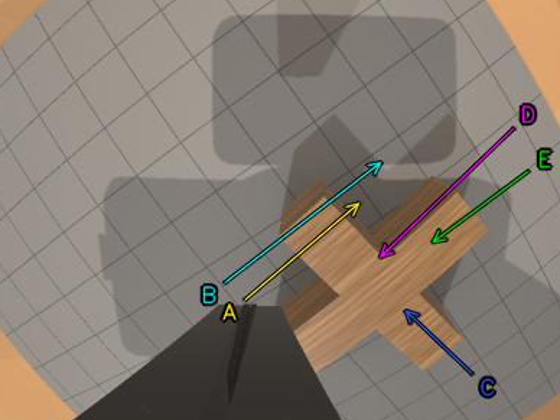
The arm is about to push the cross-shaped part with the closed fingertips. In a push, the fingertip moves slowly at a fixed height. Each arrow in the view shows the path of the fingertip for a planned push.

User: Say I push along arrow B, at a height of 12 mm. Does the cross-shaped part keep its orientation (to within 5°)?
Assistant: No.
